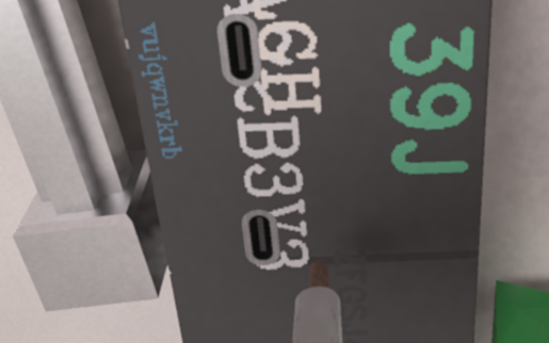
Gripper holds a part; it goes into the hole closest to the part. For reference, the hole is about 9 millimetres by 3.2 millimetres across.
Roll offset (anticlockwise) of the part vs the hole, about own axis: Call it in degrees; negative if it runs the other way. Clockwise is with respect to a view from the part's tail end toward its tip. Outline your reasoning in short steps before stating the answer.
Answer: Across its tip, its midline runs from (311, 284) to (329, 283)
Matched to the hole, that would run from (311, 284) to (329, 283)
So it's rolled about 0°
Final answer: 0
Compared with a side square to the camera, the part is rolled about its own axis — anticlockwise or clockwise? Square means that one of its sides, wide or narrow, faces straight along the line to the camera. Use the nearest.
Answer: anticlockwise
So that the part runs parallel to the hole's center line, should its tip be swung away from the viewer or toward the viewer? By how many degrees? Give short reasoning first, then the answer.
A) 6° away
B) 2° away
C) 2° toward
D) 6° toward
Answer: If it were straight, the part would be seen about 46° from end-on
It's seen about 40° from end-on
Its tail end leans 46 - 40 = 6° toward the viewer, so its tip points away from the viewer
Final answer: D
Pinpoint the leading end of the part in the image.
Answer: (320, 283)
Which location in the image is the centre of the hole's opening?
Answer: (261, 238)
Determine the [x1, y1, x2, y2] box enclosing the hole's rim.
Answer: [248, 215, 273, 260]
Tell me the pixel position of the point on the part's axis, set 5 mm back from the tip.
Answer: (319, 308)
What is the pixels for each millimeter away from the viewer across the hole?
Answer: 5.1
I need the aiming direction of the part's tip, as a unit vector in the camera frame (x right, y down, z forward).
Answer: [-0.04, -0.37, 0.93]
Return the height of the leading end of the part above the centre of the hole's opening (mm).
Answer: 9.0
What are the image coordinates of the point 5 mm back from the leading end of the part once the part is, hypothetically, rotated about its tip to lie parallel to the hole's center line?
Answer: (319, 311)
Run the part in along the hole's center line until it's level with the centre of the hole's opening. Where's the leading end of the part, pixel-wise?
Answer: (321, 239)
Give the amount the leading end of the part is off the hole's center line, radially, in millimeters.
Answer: 9.1
